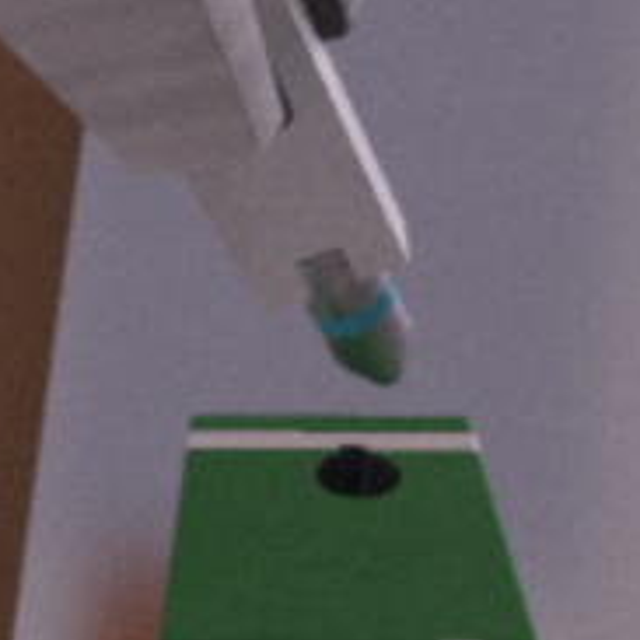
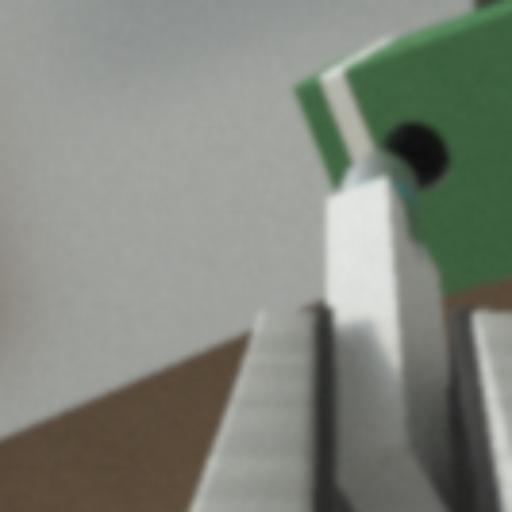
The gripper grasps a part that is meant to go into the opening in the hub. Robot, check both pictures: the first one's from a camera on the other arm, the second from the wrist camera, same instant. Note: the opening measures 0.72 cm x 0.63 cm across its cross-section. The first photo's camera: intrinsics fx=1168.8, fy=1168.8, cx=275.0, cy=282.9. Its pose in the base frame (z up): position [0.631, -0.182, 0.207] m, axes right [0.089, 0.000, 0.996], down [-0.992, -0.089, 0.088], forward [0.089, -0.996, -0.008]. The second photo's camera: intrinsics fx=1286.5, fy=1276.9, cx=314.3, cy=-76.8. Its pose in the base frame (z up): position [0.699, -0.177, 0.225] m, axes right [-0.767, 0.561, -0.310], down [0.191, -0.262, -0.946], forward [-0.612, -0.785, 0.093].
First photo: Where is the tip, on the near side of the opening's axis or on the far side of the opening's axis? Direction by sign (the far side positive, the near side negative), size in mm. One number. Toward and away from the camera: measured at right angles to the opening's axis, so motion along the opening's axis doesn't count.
0

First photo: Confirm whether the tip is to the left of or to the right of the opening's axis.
right

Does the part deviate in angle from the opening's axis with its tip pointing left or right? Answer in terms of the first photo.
right

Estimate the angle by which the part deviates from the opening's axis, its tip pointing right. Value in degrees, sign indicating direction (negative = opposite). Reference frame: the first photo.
23

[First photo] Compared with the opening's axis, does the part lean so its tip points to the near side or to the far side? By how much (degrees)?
17° to the far side

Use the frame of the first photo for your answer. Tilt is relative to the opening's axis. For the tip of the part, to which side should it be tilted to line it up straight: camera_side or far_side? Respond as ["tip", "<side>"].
["tip", "camera_side"]
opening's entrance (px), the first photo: (357, 474)
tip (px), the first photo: (389, 374)
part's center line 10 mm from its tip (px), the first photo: (334, 268)
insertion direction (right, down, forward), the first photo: [-0.01, 0.92, 0.38]
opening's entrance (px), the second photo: (415, 155)
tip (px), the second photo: (378, 161)
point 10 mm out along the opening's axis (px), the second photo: (376, 189)
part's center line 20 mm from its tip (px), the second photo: (389, 326)
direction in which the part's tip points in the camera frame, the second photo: [0.01, -0.41, 0.91]
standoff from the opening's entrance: 8 mm
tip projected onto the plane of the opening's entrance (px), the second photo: (411, 134)
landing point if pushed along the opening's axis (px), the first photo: (383, 477)
